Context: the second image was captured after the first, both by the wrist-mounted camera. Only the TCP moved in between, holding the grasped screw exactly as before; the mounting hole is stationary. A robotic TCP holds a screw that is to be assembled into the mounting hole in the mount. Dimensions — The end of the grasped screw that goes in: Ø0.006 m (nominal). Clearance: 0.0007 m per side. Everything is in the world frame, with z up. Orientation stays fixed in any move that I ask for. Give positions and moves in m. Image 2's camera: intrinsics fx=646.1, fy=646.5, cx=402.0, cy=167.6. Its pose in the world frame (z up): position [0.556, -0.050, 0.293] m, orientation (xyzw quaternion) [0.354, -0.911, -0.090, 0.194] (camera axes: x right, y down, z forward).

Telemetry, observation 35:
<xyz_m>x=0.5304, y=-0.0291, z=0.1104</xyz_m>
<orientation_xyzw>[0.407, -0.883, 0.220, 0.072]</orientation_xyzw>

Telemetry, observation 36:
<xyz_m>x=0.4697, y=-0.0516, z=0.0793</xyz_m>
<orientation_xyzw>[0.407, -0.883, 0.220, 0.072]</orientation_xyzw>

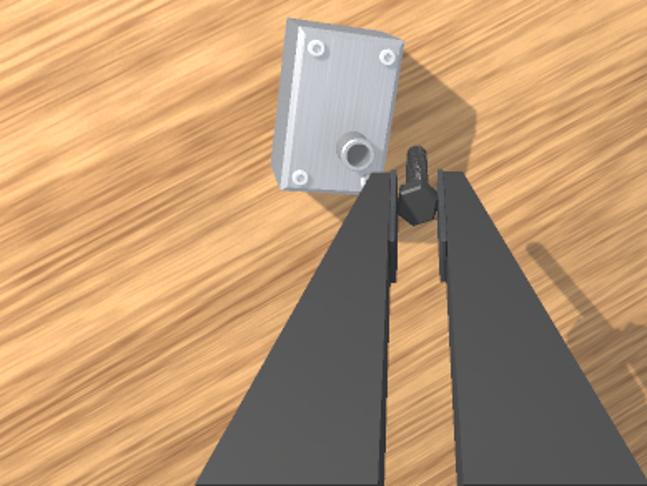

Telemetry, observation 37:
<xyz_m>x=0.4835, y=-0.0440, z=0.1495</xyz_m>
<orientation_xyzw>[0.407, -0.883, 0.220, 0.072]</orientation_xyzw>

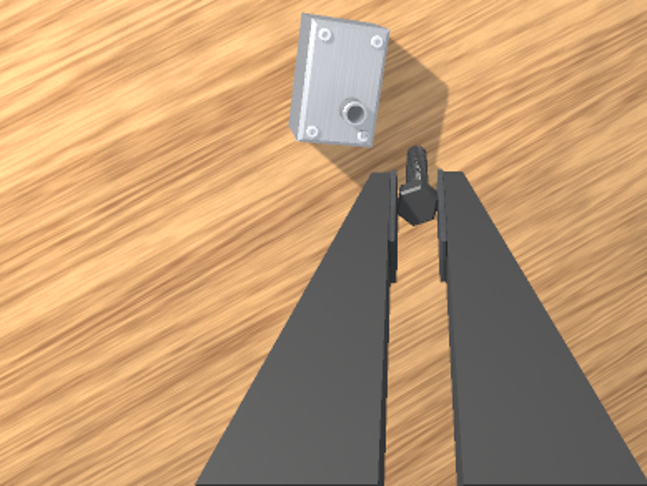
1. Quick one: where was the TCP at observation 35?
x=0.5304, y=-0.0291, z=0.1104
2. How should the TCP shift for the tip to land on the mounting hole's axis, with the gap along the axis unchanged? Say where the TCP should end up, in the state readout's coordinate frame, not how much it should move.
x=0.4787, y=-0.0394, z=0.1495
